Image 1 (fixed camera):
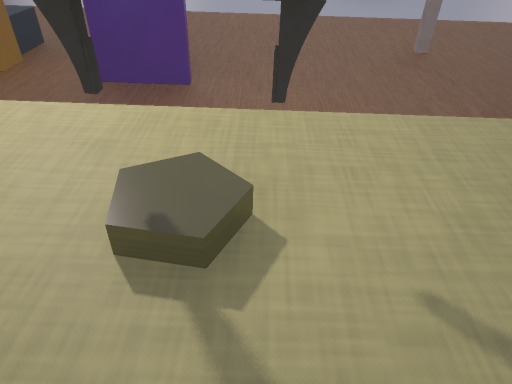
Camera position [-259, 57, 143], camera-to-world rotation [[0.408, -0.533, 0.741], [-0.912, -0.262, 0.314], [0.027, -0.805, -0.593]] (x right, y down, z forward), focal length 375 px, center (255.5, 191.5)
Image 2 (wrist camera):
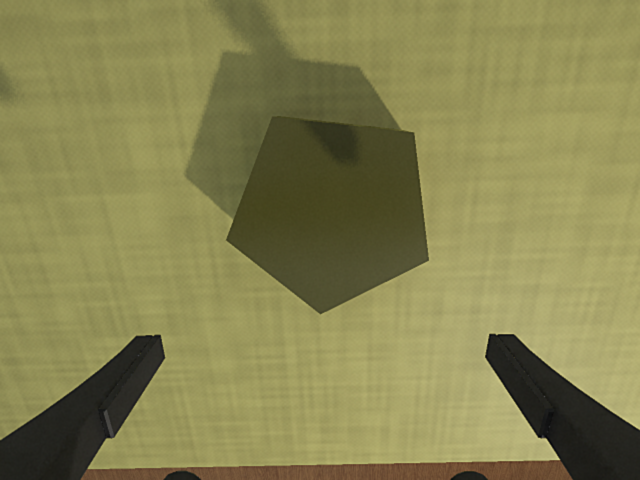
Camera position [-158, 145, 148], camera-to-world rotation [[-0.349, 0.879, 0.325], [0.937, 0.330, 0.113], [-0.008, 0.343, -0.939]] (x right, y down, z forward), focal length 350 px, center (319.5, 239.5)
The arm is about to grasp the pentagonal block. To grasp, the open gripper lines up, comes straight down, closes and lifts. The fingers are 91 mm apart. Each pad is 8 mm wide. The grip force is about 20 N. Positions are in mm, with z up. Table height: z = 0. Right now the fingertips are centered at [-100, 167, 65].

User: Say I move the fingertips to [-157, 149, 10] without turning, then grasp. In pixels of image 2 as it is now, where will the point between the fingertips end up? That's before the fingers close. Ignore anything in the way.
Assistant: [333, 119]

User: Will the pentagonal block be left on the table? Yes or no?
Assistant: Yes

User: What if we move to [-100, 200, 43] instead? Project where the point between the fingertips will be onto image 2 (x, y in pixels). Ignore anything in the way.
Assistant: [413, 334]

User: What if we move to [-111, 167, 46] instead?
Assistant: [336, 281]

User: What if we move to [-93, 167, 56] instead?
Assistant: [316, 344]

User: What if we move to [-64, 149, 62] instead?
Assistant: [231, 410]

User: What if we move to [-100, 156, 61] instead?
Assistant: [289, 325]

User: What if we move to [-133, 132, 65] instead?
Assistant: [237, 194]

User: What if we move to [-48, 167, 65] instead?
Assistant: [268, 469]
